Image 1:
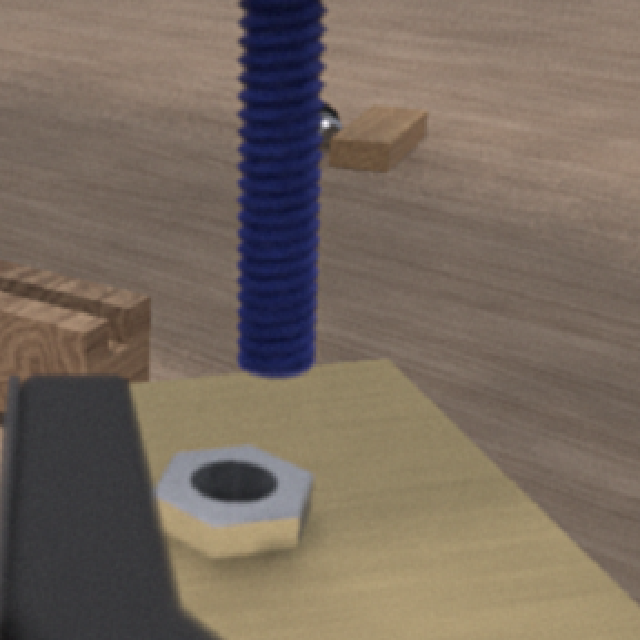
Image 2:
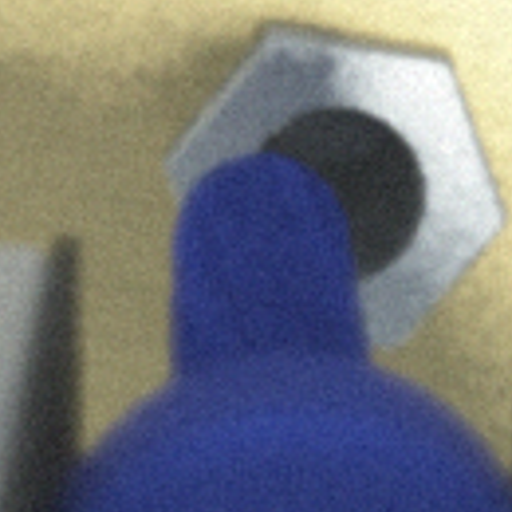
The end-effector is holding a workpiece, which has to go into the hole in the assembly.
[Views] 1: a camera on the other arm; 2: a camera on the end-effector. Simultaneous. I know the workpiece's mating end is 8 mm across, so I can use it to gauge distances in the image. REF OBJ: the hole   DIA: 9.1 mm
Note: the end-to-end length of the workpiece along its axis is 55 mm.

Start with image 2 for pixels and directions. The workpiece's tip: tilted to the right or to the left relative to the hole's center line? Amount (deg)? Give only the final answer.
left, 2°
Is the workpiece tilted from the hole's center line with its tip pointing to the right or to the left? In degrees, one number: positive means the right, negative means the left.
-2
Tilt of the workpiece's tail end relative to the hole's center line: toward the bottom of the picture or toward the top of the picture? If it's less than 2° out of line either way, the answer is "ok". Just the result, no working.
ok
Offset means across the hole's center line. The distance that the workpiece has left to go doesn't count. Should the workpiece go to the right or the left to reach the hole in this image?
The right
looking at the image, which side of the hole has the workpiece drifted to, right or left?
left
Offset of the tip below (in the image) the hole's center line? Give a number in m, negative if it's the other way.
-0.001
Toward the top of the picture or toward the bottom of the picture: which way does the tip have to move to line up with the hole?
down
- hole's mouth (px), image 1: [233, 481]
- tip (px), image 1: [275, 363]
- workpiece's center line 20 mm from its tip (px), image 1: [279, 166]
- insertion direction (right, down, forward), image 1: [0.01, 0.88, 0.47]
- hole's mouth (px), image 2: [336, 195]
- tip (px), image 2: [258, 234]
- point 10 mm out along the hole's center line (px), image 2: [337, 237]
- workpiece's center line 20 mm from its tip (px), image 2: [268, 349]
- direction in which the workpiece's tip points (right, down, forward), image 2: [-0.01, -0.30, 0.95]
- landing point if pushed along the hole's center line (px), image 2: [264, 179]
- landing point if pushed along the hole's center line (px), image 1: [268, 478]
